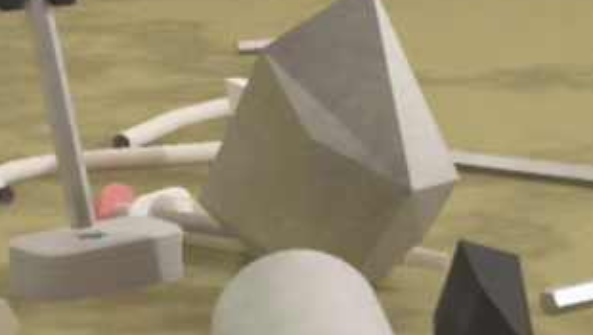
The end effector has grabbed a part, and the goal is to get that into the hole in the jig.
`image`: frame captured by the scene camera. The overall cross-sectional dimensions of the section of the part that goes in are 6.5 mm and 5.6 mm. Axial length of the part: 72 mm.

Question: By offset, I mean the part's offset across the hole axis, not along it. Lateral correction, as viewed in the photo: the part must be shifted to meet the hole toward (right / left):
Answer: Right
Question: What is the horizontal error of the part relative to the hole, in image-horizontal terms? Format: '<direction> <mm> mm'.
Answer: left 1.3 mm
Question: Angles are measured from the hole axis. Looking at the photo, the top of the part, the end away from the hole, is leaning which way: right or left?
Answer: left
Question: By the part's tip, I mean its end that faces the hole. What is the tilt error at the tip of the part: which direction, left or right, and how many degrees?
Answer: Right, 10°
